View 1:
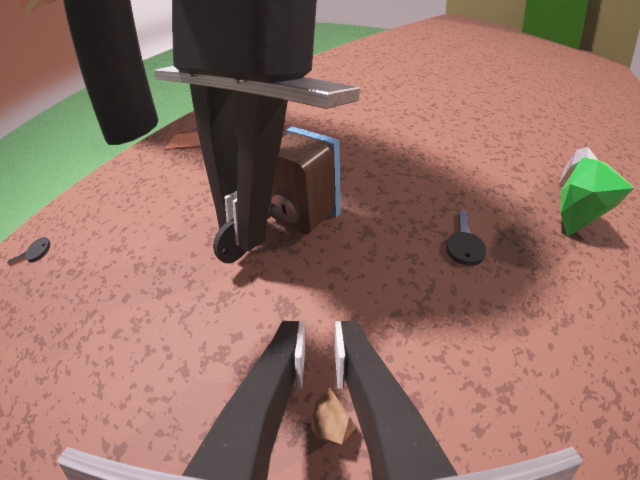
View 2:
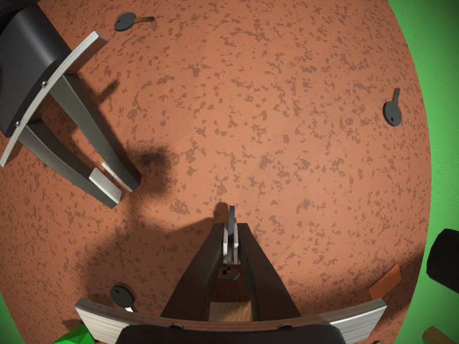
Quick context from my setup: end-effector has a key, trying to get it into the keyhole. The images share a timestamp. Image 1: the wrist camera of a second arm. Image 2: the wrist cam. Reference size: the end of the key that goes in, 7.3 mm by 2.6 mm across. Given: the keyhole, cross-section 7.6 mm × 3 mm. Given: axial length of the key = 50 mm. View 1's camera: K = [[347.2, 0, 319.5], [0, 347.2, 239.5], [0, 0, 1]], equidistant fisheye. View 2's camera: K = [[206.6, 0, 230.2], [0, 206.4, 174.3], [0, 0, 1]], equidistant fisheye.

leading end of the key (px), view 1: (278, 206)
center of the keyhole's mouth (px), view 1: (284, 209)
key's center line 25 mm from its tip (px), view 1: (249, 229)
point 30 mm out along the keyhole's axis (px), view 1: (250, 237)
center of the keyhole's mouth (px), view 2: (224, 272)
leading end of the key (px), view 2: (228, 271)
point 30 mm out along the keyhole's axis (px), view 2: (224, 235)
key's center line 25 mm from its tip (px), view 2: (230, 240)
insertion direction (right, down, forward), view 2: [0.00, 1.00, 0.01]
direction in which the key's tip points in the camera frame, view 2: [-0.05, 1.00, 0.00]
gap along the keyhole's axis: 2 mm
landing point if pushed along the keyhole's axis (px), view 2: (228, 273)
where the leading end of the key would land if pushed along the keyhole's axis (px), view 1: (280, 204)
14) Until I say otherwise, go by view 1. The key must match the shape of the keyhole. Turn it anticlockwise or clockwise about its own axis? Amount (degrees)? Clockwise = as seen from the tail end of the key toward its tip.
Hard to tell from this view: somewhere between 15° clockwise and 17° anticlockwise. A closer look or another angle would help.
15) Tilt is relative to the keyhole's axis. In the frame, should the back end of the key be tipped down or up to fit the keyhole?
down
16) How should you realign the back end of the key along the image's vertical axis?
Tilt it down
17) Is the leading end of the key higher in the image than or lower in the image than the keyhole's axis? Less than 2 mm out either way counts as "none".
higher
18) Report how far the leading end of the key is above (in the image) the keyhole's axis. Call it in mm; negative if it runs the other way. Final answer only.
+4
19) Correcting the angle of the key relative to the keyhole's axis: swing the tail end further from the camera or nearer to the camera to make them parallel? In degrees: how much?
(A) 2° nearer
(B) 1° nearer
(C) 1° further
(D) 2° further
A
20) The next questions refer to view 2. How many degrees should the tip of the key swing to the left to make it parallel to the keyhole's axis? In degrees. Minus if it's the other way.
-3
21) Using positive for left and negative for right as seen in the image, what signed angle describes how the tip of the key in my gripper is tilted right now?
3°
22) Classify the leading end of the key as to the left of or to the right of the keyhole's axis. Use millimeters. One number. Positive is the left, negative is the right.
-3
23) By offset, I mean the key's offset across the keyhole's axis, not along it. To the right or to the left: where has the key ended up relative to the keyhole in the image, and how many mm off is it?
To the right, 3 mm
